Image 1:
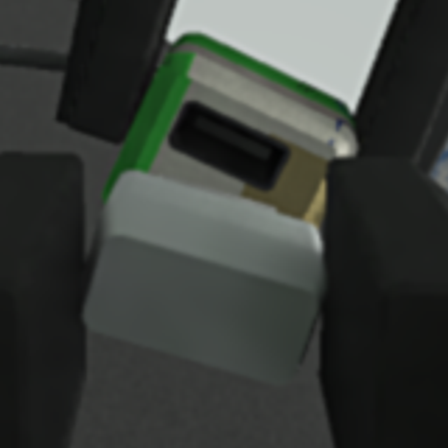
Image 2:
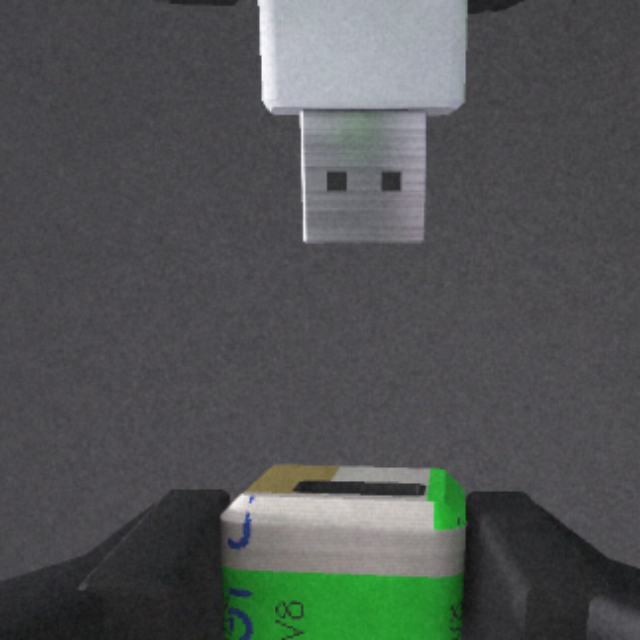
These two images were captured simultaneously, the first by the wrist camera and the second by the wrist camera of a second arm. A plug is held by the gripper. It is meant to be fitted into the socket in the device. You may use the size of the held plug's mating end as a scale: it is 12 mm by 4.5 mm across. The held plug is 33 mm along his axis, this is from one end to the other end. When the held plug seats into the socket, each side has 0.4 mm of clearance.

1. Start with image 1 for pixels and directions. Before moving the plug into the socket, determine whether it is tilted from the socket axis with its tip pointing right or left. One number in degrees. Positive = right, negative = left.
-2
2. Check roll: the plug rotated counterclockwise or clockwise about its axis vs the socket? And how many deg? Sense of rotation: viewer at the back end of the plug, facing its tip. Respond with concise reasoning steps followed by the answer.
Across its tip, its midline runs from [154, 193] to [269, 228]
Matched to the socket, that would run from [157, 185] to [266, 236]
So it's rolled about 8° counterclockwise
Answer: Counterclockwise, 8 degrees
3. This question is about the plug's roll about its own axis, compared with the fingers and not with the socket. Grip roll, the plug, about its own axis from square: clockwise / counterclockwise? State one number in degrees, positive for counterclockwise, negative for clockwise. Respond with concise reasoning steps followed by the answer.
Across its tip, its midline runs from [154, 193] to [269, 228]
Square in the fingers, that would run from [152, 210] to [272, 212]
So it's rolled about 16° clockwise
Answer: -16
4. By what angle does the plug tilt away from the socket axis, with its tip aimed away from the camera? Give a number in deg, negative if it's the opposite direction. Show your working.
Tip at [212, 211]
30 mm back along its center line: [201, 299]
If it were straight, that would be at [183, 329]
The difference has a component of 32.9 px closer to the camera
At about 12.0 px/mm, that's 32.9 / 12.0 = 2.7 mm
Its back end leans asin(2.7 / 30) = 5° that way, so its tip points farther from the camera
Answer: 5
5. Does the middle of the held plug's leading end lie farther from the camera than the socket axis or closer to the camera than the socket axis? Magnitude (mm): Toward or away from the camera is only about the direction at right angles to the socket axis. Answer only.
0.0 mm
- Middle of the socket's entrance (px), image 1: [229, 146]
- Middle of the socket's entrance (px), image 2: [360, 488]
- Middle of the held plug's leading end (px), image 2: [363, 242]
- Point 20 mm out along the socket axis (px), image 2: [362, 297]
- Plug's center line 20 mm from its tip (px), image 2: [362, 17]
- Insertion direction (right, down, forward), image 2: [-0.01, 0.97, 0.25]
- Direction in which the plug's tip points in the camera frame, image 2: [0.00, 0.94, 0.34]
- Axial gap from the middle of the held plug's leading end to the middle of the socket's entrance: 25.4 mm
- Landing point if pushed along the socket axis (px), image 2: [361, 488]
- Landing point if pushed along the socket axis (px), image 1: [228, 146]
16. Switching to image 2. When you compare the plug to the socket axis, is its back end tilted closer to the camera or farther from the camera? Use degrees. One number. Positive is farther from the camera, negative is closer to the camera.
-5
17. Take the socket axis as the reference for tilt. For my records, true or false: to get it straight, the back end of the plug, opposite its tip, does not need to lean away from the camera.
False
